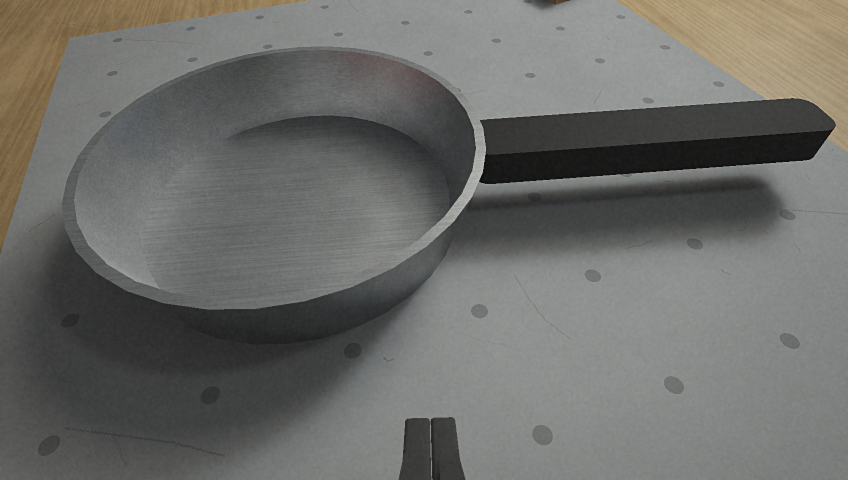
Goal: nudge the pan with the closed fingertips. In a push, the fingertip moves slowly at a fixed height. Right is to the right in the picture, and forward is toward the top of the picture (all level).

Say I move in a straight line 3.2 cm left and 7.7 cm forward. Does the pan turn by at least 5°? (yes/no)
no

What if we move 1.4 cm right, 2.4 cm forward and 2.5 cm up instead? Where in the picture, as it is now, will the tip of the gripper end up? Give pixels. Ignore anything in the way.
(491, 289)

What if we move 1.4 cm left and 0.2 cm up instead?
(368, 441)
